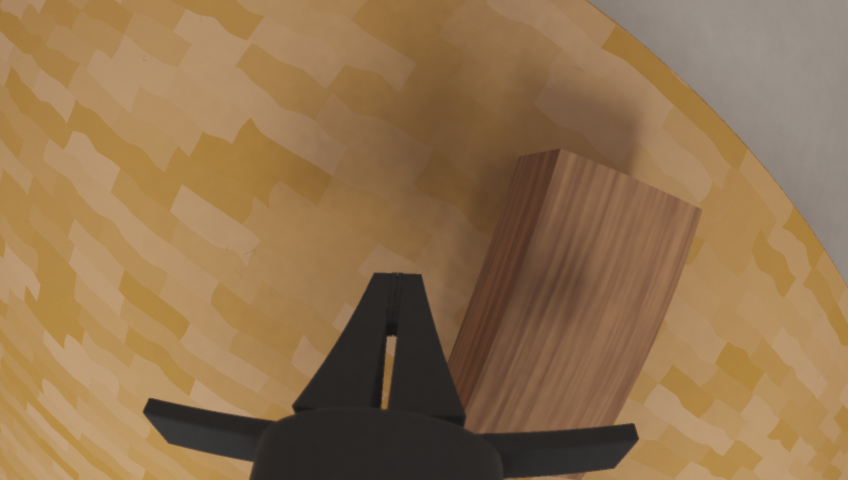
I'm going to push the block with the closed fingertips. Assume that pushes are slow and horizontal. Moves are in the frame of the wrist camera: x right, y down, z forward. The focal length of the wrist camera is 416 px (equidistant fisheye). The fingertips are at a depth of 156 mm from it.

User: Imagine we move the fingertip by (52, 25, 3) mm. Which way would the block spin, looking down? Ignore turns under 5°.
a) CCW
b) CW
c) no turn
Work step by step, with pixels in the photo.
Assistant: The push goes from (397, 279) to (528, 339).
In the photo, it goes mostly right.
The center of mass is at (554, 313). Projected to the push's height, it's at (569, 329).
The push's line passes below the center of mass.
Pushing right, below the center of mass, turns it counterclockwise.
Answer: a

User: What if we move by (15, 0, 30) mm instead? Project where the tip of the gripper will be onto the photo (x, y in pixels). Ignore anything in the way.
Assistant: (436, 272)

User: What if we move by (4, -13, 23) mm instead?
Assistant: (410, 244)

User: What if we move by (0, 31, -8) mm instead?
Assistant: (397, 364)

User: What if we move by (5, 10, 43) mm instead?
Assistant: (413, 290)
